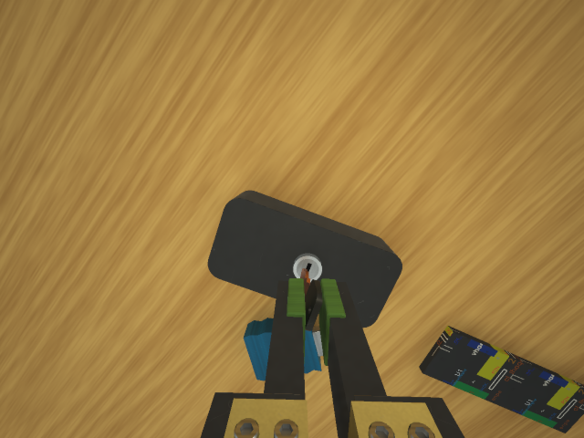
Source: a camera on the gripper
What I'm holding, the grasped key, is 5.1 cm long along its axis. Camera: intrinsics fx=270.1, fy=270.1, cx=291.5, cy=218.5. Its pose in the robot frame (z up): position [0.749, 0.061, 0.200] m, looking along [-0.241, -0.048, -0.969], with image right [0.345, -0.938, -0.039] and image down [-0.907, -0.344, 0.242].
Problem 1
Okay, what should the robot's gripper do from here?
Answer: Tilt the grasped key's back end 5° to the left and 2° away from the viewer, pivoting on its tip. Shift the grasped key 3 mm to the right and 1 mm away from the viewer. Then push it straight in.

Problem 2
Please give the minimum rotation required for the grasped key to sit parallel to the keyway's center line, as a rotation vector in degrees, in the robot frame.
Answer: [-4, -4, 0]

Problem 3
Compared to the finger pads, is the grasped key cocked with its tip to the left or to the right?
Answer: left

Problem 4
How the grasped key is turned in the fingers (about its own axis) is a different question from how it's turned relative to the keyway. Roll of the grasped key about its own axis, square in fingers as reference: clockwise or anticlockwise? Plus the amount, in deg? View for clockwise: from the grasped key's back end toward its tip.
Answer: clockwise, 18°

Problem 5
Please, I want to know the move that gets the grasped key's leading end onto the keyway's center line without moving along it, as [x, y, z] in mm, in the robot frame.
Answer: [-0.1, -2.8, 0.0]

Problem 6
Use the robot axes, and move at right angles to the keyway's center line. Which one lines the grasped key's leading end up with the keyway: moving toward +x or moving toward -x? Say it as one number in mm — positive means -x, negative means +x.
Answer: 0
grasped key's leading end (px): x=303, y=270
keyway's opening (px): x=307, y=269
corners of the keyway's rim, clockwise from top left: x=308, y=262, x=312, y=264, x=307, y=276, x=303, y=274
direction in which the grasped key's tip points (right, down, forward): [-0.05, -0.20, 0.98]
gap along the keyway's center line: 4 mm
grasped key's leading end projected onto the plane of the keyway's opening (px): x=303, y=267
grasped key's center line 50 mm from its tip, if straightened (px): x=303, y=318
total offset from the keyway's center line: 3 mm
